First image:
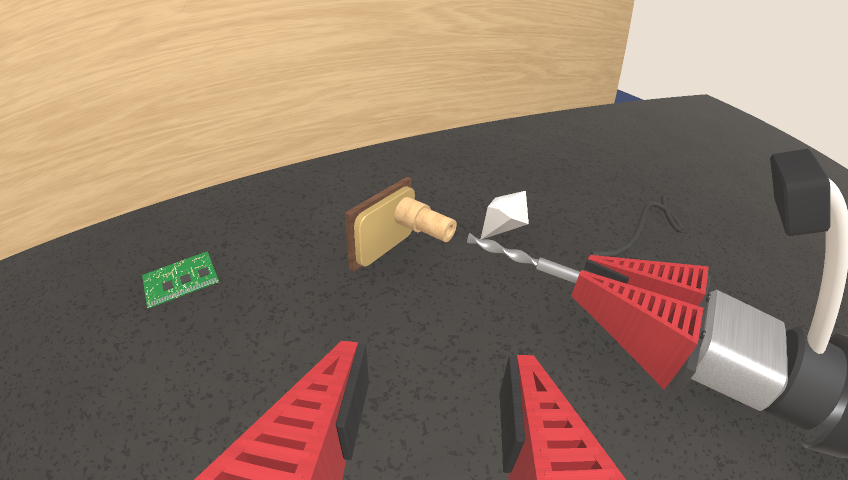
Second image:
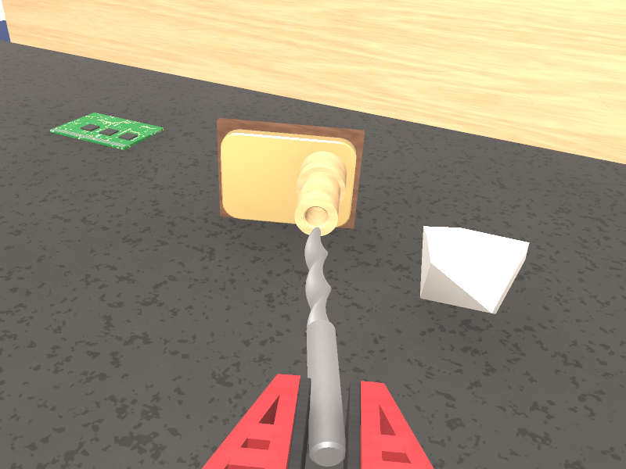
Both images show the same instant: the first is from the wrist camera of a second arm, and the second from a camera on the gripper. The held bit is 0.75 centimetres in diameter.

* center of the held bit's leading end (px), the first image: [468, 237]
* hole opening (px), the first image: [450, 231]
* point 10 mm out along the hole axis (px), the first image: [462, 236]
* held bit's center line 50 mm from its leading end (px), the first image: [542, 264]
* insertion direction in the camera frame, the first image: [-0.81, -0.38, 0.45]
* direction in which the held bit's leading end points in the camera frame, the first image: [-0.87, -0.32, 0.38]
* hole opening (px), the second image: [316, 217]
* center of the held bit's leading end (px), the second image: [315, 236]
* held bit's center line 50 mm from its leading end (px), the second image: [321, 336]
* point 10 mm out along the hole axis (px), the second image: [313, 231]
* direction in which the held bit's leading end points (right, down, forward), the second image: [-0.03, -0.51, 0.86]
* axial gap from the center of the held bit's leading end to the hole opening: 13.7 mm
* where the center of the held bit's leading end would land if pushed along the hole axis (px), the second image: [318, 216]
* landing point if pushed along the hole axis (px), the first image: [450, 229]
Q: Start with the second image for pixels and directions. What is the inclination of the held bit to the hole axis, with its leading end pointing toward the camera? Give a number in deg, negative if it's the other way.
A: -1
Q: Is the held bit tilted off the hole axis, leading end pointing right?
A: no
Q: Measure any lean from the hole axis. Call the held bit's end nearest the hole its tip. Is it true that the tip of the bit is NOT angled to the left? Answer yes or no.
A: no
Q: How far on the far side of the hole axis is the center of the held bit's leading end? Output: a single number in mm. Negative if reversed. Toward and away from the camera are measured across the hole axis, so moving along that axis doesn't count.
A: -0.6
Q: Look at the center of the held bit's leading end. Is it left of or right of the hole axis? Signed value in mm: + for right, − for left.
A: 0.7
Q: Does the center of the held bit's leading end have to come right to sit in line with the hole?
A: no
